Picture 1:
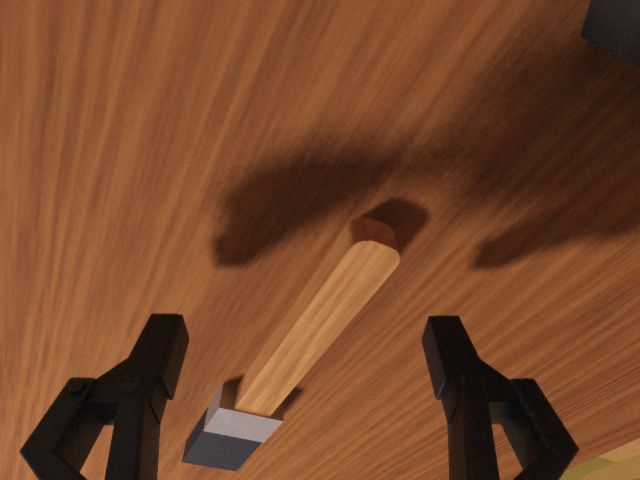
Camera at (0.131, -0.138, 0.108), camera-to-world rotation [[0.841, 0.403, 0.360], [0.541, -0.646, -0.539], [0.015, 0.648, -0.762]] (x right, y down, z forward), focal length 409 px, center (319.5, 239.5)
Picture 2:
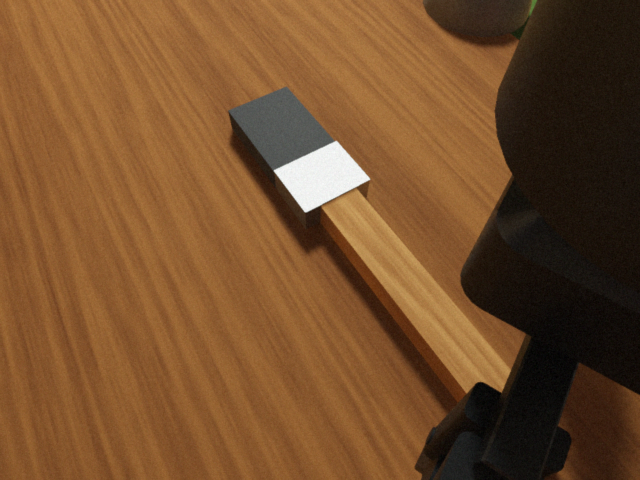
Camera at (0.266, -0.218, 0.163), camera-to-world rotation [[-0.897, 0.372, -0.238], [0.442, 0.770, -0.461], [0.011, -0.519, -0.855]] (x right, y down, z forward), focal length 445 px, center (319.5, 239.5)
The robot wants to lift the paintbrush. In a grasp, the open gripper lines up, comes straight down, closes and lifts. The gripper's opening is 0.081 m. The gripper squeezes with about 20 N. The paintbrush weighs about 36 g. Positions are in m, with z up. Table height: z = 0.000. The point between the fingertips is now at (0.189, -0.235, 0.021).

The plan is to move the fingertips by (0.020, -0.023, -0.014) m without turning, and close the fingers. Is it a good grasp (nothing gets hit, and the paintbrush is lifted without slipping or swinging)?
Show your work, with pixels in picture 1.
Open fingertips: (221, 344) and (417, 345)
Their height above the table: 0.007 m
Way in: clear.
The fingers overlap it by 0.005 m from their tips.
Width at the pads: 0.027 m
Once gripped, the pads press on it head-on.
Weight: about 36 g
Center of mass: (261, 391), 0.042 m horizontally from the middle of where it's gripped
The pads can hold that.
Answer: Yes

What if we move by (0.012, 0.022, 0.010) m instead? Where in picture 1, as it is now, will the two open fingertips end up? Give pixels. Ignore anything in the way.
(243, 328) and (508, 329)

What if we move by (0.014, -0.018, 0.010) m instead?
(198, 390) and (425, 390)
